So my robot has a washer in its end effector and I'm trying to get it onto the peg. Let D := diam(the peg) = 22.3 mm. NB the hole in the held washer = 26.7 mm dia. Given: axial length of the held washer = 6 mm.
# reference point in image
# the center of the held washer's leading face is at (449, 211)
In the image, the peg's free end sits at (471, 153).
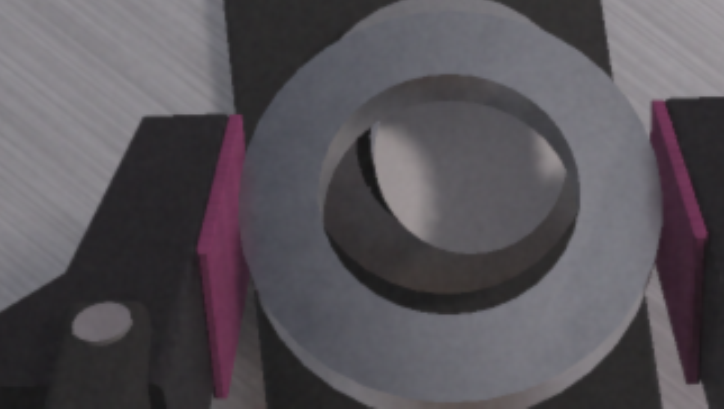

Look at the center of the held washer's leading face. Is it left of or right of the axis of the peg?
left
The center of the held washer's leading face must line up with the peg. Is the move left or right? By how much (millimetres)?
3.4 mm right
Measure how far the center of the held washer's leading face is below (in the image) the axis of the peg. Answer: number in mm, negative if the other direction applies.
5.4
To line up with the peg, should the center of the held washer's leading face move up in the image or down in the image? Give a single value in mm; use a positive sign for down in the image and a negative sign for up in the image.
-5.4
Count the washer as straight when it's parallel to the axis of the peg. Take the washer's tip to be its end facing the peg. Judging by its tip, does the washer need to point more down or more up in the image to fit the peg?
up
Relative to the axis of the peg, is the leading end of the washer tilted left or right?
right
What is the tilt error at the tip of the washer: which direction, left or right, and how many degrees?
Right, 4°
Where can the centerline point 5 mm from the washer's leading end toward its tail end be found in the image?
(449, 189)
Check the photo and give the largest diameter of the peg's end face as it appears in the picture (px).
197
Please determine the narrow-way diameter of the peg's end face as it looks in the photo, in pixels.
191
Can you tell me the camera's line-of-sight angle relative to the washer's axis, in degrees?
26
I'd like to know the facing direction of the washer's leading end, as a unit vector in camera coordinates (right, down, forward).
[0.03, 0.64, 0.76]
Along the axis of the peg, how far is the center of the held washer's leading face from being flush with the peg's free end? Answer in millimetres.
Hard to tell from nearly end-on: roughly 2 to 19 mm. A side view would settle it.
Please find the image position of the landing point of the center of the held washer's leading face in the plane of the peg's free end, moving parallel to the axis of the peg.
(442, 201)
